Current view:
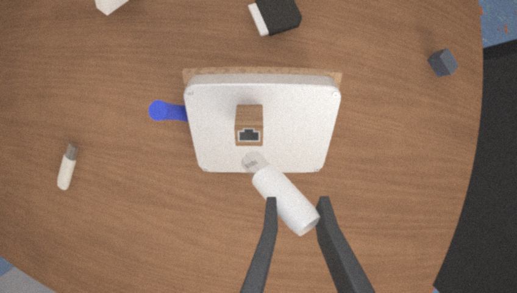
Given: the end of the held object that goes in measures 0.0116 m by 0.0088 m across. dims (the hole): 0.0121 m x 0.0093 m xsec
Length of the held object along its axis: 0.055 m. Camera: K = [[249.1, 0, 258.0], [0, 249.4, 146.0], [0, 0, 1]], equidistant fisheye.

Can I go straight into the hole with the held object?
No. Swing the held object's rear end 34.0 degrees left, pivoting on its tip. Move the held object 0.8 mm left and 6.5 mm towards the camera. Then slide it straight in.
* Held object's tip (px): [249, 158]
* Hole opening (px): [248, 136]
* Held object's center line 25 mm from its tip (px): [274, 186]
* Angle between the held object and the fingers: 34.0 degrees
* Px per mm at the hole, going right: 1.6
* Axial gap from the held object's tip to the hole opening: 12.3 mm
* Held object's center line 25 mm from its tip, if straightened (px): [248, 192]
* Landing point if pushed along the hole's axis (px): [249, 143]
